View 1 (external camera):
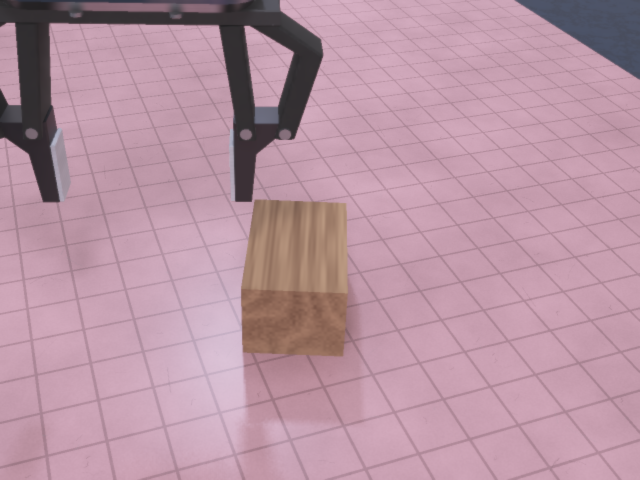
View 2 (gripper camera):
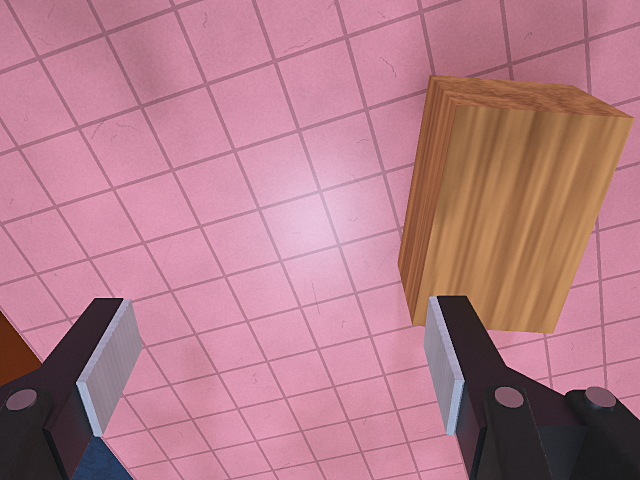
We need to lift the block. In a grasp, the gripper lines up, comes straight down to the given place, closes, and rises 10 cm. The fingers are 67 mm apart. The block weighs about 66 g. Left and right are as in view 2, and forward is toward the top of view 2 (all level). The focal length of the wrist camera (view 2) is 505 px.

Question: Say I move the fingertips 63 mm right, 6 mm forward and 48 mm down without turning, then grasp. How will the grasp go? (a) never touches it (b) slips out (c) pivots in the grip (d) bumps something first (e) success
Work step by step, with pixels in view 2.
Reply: Open fingertips: (387, 210) and (605, 208)
Their height above the table: 19 mm
Way in: clear.
The fingers overlap it by 17 mm from their tips.
Width at the pads: 44 mm
Once gripped, the pads press on it head-on.
Weight: about 66 g
Center of mass: (492, 205), 1 mm horizontally from the middle of where it's gripped
The pads can hold that.
Answer: e

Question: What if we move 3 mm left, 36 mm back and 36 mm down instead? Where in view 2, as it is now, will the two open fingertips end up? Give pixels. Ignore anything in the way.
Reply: (182, 339) and (385, 338)

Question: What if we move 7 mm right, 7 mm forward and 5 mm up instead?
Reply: (158, 310) and (466, 308)

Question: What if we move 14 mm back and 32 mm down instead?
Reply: (179, 291) and (402, 290)

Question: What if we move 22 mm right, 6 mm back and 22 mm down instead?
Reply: (245, 291) and (488, 290)
